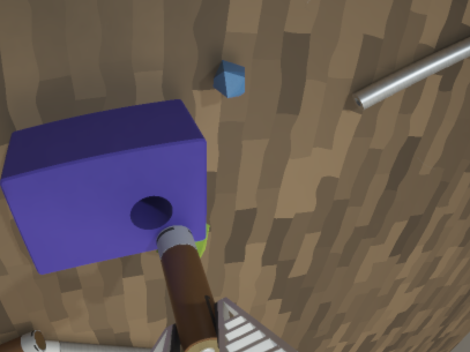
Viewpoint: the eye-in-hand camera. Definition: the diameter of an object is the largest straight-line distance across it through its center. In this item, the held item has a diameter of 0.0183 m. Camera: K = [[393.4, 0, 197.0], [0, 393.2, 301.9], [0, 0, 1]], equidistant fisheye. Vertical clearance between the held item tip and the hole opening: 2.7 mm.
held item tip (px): (174, 238)
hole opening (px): (151, 213)
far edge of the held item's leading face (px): (177, 250)
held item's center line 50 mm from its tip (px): (197, 320)
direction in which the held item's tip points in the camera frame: [-0.23, -0.78, 0.58]
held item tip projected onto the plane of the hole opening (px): (173, 235)
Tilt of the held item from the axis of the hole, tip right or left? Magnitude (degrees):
right, 1 degree
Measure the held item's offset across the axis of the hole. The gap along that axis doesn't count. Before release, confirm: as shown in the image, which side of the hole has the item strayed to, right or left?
Right
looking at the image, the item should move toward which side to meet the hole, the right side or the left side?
the left side
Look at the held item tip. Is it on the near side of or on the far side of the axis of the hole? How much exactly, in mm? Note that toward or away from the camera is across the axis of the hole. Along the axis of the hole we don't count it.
far side, 18 mm
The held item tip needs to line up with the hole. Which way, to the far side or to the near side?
near side
